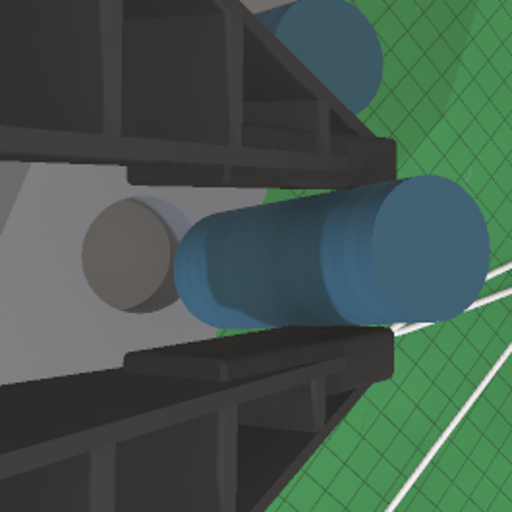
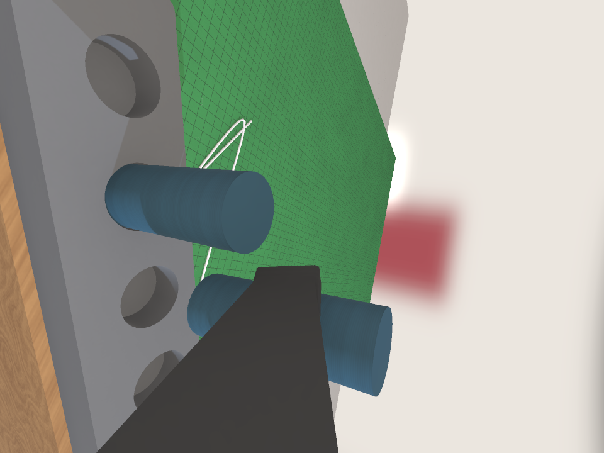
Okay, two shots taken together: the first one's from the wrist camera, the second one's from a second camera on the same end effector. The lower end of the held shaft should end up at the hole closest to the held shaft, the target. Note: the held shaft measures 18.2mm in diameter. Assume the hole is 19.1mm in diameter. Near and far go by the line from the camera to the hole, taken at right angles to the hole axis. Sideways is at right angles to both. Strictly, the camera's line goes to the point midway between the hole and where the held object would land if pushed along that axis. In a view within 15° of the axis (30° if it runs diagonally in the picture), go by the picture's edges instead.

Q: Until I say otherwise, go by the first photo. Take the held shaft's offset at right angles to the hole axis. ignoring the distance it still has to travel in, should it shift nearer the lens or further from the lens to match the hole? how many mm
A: nearer the lens, 5.8 mm
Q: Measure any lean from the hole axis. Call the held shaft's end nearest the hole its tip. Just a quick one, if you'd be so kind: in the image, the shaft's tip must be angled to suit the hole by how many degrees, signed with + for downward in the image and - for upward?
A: -4°
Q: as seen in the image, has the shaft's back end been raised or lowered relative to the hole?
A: it's been raised.
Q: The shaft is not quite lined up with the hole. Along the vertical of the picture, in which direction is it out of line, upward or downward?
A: Downward
